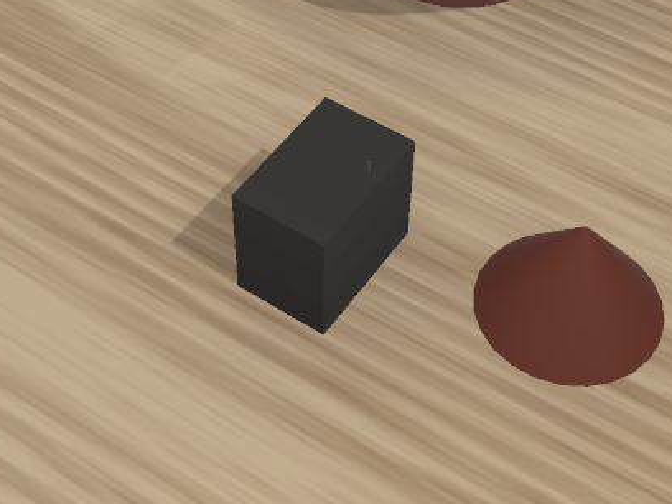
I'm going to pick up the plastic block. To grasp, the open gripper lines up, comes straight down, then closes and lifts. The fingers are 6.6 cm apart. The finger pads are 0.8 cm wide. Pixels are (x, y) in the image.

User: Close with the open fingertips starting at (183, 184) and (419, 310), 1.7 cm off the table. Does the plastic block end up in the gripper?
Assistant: Yes
